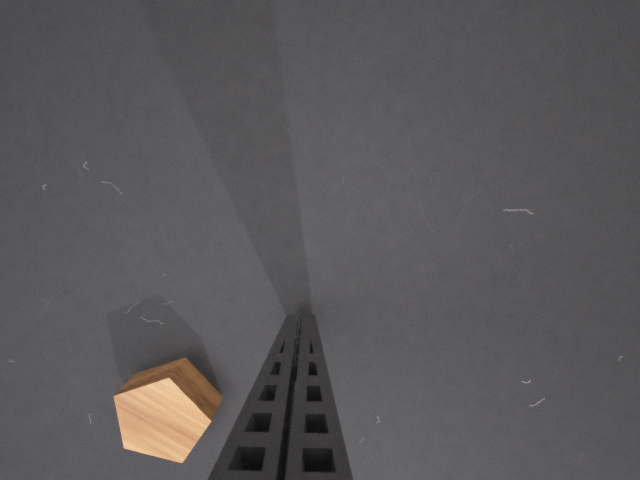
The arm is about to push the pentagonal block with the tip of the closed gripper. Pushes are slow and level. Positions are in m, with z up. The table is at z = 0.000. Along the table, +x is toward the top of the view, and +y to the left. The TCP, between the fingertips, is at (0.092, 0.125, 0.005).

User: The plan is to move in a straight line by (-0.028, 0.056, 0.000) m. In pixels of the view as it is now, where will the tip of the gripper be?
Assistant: (166, 387)

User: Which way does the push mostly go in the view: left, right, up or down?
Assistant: left

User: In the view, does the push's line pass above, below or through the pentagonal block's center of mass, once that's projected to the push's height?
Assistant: Above it

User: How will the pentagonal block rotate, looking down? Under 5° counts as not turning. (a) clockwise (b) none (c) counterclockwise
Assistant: c

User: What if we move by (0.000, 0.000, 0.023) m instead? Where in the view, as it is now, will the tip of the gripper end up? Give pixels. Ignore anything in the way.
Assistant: (295, 359)

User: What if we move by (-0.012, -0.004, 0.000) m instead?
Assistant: (311, 352)
